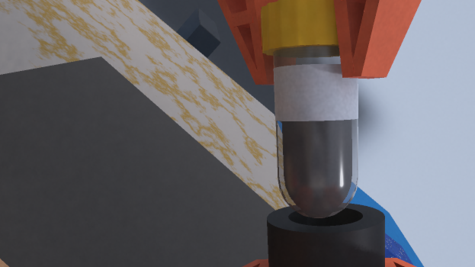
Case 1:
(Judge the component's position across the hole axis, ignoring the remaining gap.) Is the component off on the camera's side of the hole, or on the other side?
the camera's side
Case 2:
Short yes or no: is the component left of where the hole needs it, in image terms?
Yes
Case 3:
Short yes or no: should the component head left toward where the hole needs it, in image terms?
No
